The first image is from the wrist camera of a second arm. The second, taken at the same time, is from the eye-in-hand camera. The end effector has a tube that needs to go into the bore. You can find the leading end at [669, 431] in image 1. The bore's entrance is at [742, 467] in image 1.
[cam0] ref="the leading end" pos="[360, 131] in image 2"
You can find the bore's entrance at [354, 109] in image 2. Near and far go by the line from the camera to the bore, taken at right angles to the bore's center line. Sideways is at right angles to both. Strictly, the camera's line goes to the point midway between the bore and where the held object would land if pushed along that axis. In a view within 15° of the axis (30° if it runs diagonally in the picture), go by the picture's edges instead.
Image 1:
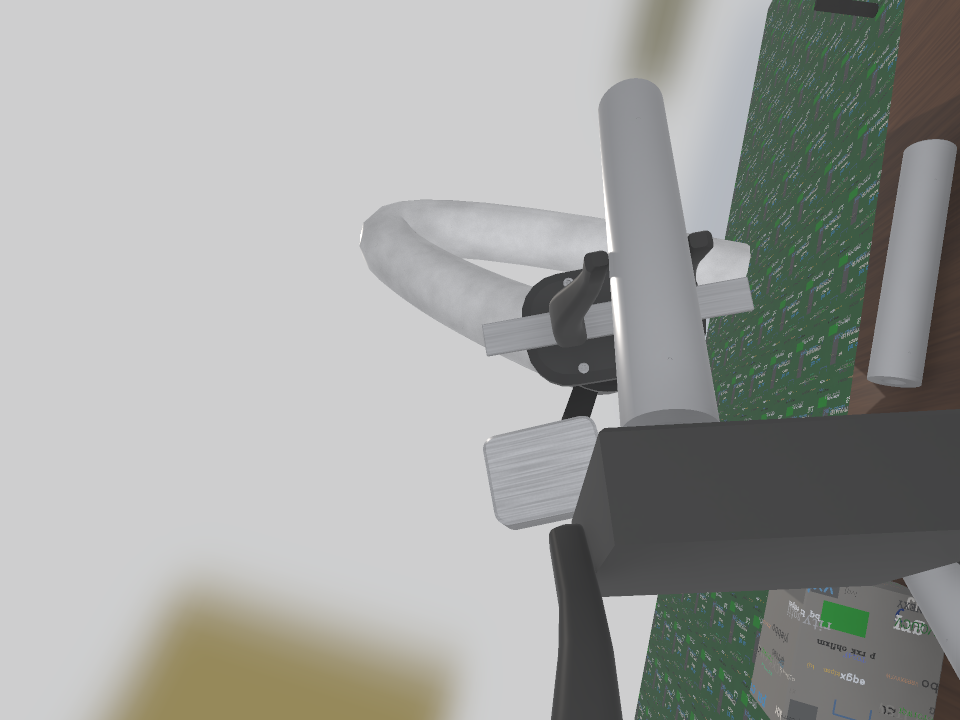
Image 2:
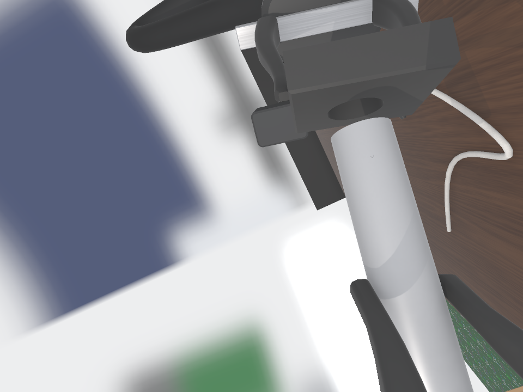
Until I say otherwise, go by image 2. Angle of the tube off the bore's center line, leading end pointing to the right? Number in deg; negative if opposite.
-6.0
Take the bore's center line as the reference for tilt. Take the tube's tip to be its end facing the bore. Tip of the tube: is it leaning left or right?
Left.
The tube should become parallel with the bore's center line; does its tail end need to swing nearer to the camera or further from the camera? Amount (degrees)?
2.4 degrees further
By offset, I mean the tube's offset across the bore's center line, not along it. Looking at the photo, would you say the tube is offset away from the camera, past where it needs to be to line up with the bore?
No
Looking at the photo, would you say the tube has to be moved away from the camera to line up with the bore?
Yes
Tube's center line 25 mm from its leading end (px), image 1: [658, 337]
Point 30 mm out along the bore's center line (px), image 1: [702, 318]
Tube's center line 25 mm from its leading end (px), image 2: [379, 200]
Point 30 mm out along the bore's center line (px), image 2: [365, 178]
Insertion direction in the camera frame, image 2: [-0.12, -0.99, 0.12]
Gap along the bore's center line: 16 mm
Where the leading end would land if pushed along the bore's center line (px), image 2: [353, 87]
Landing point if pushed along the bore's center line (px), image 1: [685, 506]
